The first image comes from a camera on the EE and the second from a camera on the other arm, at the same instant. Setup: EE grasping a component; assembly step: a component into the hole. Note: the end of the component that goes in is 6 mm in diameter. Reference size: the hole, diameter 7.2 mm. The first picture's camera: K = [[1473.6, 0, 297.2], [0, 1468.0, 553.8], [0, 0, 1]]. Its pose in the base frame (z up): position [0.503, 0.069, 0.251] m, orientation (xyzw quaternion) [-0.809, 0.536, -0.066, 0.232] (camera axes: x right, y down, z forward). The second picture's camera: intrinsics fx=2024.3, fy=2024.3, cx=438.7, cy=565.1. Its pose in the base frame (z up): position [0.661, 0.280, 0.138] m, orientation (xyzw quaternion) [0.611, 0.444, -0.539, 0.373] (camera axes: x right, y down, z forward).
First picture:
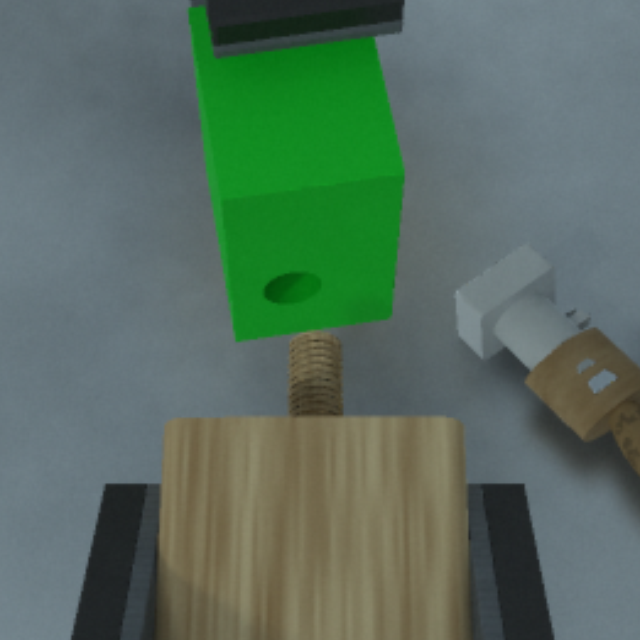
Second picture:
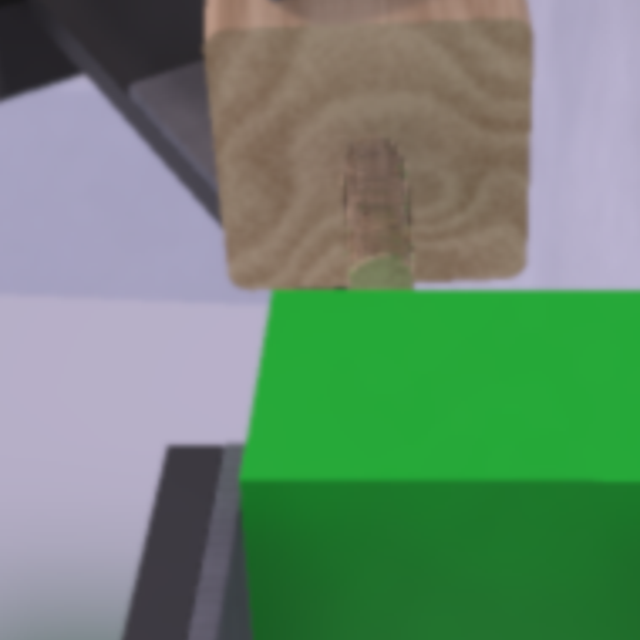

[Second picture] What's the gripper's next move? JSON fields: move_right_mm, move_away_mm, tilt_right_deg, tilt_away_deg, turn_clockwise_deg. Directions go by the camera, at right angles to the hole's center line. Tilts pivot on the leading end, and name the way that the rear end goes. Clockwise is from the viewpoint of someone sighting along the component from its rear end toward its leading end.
{"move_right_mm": 12.4, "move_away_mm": -0.6, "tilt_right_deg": 5, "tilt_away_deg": 10, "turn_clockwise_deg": 0}
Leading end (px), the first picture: [315, 344]
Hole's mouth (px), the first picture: [292, 288]
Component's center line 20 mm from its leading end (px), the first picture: [314, 507]
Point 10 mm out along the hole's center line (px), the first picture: [306, 360]
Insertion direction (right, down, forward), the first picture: [-0.16, -0.92, 0.36]
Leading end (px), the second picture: [381, 283]
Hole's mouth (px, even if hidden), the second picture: [529, 371]
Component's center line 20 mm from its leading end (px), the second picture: [373, 147]
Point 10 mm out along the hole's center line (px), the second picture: [527, 309]
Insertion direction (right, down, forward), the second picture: [-0.02, 0.60, -0.80]
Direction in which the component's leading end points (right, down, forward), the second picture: [0.06, 0.73, -0.68]
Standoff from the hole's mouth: 15.0 mm
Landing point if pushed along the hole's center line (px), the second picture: [374, 374]
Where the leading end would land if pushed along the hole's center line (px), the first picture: [293, 229]
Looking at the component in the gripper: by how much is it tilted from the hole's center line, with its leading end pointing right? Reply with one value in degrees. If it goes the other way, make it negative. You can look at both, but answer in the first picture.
9
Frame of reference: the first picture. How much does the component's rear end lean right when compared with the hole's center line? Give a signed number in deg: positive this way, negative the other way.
-9
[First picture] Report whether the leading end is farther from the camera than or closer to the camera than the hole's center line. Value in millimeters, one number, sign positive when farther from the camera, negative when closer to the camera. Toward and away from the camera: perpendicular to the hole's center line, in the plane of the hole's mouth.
-12.4
